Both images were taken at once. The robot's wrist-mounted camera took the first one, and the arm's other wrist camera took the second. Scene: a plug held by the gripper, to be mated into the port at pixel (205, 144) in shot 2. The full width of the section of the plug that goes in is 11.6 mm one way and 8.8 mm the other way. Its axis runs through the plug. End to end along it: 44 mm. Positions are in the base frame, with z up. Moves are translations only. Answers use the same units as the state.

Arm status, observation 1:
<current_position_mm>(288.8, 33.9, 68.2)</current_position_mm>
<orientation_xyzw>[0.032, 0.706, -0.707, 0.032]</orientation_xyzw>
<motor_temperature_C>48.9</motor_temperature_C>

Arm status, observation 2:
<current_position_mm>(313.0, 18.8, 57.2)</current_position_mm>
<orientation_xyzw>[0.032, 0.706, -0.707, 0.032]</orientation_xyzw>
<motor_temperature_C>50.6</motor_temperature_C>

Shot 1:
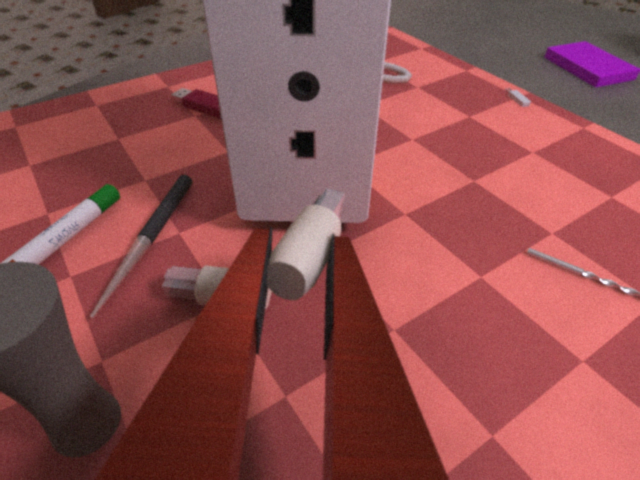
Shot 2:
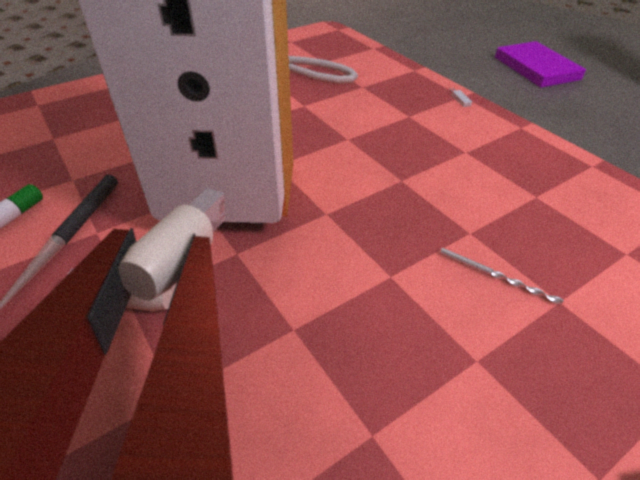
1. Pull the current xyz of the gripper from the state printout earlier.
(313.0, 18.8, 57.2)
